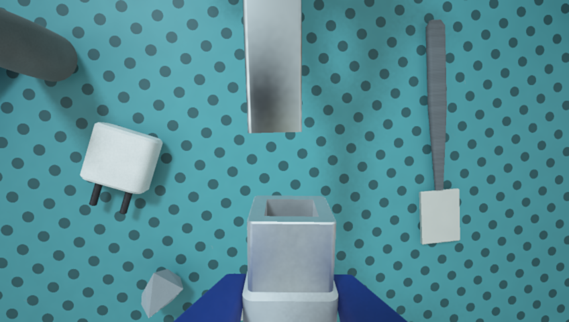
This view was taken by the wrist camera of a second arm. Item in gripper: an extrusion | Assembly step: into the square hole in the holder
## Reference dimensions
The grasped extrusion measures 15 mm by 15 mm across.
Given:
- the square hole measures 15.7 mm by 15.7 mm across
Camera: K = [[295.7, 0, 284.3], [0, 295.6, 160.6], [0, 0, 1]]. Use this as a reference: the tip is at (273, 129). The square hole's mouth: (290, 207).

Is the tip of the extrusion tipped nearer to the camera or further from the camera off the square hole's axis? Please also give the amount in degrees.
1° further

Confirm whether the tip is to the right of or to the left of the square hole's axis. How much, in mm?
5.5 mm left

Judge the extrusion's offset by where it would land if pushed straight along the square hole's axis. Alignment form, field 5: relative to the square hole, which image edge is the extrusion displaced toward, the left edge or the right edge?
Left edge

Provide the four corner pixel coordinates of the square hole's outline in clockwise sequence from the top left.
(266, 199), (313, 199), (318, 216), (264, 216)

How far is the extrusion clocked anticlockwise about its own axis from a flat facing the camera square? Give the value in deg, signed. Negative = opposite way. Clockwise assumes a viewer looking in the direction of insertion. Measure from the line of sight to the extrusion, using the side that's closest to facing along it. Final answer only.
4

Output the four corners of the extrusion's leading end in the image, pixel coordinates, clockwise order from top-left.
(248, 127), (294, 126), (302, 131), (247, 133)

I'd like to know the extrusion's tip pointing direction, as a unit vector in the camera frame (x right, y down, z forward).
[0.01, 0.98, 0.21]

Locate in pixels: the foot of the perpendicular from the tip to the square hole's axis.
(292, 129)

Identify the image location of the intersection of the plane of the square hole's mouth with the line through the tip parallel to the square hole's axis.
(273, 207)

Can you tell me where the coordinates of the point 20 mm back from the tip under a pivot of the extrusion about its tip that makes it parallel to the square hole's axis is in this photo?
(273, 59)
